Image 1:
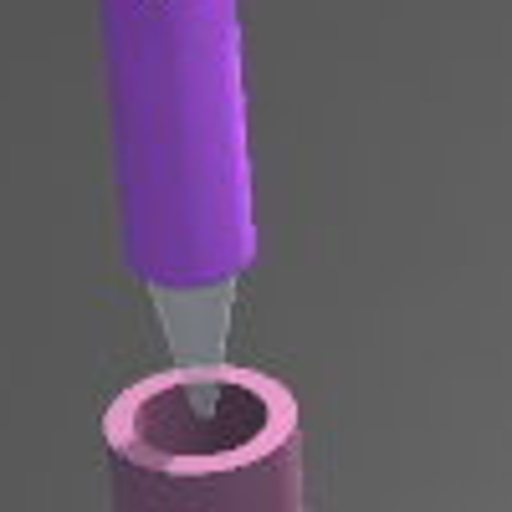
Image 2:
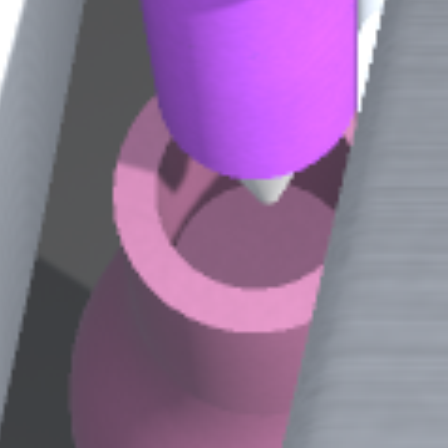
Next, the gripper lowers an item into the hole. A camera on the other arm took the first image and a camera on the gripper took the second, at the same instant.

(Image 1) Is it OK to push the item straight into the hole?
Yes. It's lined up and straight, so push it straight in.
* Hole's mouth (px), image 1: [200, 417]
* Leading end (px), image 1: [204, 413]
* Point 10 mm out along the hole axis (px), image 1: [193, 340]
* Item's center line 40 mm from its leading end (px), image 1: [174, 89]
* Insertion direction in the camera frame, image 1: [0.03, 0.86, 0.52]
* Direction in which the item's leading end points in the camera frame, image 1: [0.03, 0.85, 0.52]
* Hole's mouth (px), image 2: [257, 187]
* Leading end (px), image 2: [267, 189]
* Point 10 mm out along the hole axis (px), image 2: [253, 136]
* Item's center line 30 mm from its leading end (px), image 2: [253, 23]
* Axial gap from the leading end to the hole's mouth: 0 mm
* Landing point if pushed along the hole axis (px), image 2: [267, 190]
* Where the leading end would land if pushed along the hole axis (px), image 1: [204, 414]
